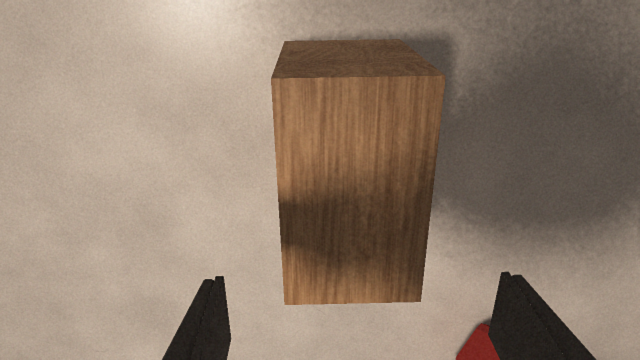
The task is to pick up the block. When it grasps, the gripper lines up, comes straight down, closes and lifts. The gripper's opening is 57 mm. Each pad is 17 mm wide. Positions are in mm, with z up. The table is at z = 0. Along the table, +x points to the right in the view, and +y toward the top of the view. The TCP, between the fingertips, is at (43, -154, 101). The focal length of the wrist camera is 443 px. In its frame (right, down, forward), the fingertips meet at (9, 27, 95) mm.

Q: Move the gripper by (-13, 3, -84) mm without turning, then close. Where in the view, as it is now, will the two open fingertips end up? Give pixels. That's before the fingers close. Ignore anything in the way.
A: (229, 150) and (378, 148)

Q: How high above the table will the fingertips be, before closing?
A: 17 mm

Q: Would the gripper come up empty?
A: Yes.

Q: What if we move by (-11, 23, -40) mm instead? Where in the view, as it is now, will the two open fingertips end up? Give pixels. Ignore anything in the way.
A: (205, 142) and (414, 140)

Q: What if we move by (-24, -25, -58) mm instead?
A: (195, 251) and (355, 249)

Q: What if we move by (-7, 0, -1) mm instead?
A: (195, 304) and (459, 300)
